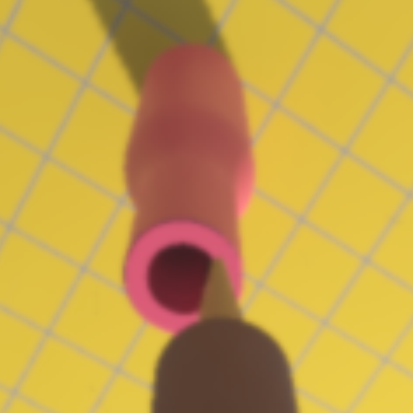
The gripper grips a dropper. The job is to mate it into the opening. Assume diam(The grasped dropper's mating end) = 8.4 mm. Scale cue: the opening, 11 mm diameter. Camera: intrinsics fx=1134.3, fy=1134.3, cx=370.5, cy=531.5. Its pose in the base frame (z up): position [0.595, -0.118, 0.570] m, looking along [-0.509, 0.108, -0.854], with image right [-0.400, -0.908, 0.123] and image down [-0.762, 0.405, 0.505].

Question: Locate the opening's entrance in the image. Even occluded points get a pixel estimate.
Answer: [183, 279]
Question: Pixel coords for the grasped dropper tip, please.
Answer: [218, 263]
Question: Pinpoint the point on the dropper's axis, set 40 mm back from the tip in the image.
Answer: [223, 373]
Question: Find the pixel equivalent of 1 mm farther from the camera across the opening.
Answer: 6.6
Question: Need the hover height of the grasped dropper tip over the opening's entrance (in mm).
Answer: 12.1 mm
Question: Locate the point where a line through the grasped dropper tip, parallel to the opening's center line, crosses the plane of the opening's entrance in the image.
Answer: [217, 238]
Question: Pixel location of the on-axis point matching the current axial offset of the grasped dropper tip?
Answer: [182, 306]
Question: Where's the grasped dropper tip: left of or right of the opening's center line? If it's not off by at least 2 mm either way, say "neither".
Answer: Right
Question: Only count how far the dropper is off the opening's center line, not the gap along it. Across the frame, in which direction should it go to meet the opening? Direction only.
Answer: left
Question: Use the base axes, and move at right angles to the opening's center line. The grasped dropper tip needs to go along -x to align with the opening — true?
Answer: Yes
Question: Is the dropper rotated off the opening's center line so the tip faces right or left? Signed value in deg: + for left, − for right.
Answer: 0.3
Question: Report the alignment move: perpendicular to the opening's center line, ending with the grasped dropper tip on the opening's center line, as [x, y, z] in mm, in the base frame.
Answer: [-3.3, 7.3, 0.0]
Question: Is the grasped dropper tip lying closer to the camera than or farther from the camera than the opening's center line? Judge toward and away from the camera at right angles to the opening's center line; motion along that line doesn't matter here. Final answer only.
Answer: Closer
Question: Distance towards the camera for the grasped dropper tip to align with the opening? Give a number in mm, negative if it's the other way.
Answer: -6.4
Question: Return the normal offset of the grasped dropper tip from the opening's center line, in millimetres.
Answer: 8.0 mm
